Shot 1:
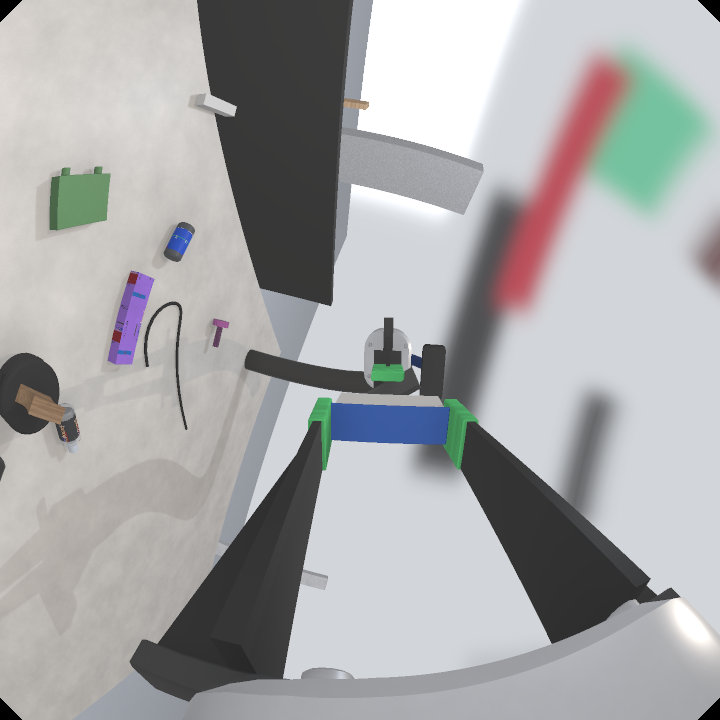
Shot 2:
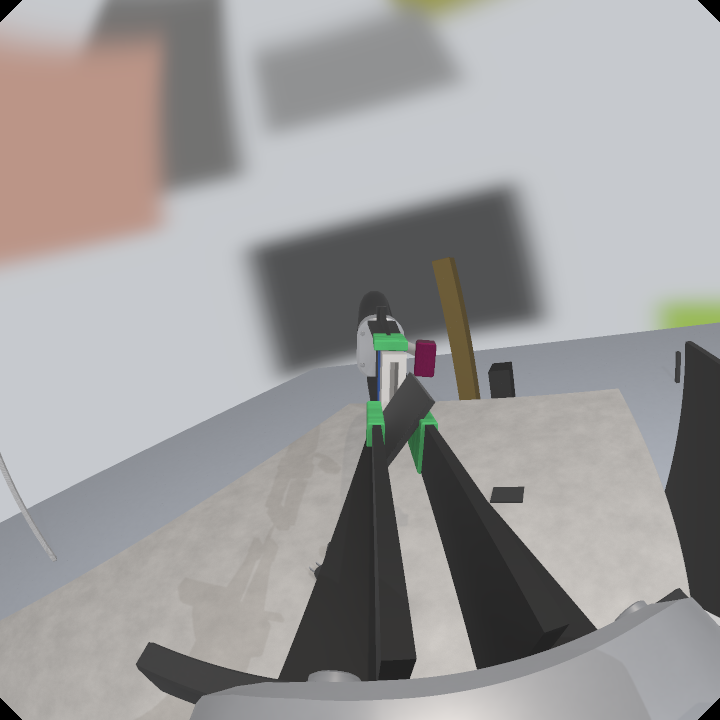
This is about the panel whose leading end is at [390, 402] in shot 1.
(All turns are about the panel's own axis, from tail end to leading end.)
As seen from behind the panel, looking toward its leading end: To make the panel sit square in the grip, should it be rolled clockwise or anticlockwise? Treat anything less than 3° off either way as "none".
Anticlockwise
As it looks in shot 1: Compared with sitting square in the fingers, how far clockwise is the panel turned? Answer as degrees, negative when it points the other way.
-32
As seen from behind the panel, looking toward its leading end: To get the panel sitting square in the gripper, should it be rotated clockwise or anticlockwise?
Anticlockwise
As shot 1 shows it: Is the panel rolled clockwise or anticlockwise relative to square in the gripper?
Anticlockwise
